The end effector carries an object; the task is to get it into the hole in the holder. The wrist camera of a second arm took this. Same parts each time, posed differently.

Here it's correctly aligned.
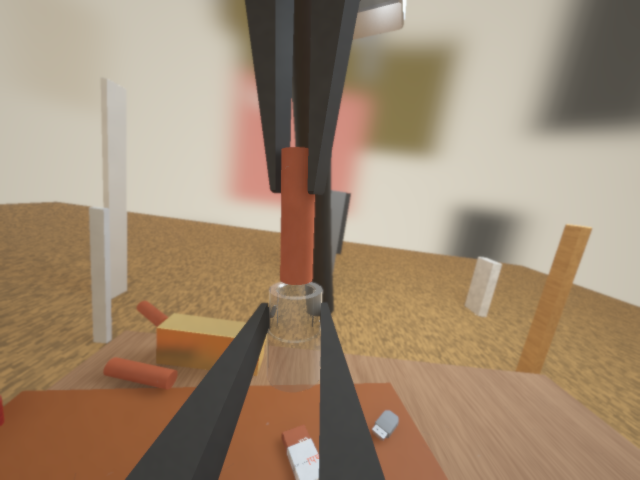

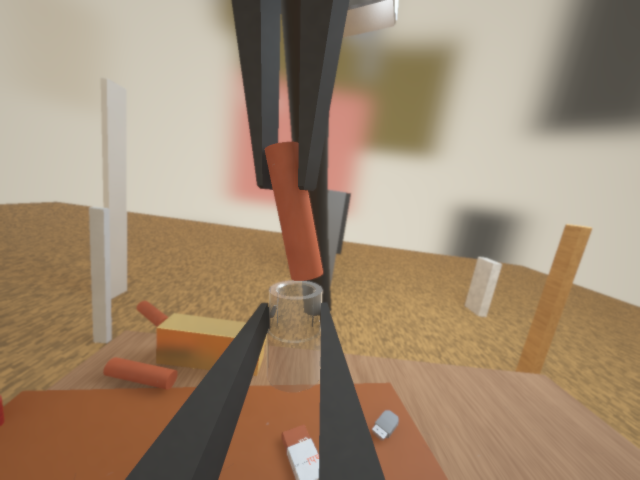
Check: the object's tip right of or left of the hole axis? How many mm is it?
right, 7 mm

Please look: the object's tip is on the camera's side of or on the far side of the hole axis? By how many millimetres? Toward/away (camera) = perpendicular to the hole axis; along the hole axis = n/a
camera's side, 2 mm

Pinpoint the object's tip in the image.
x=307, y=275
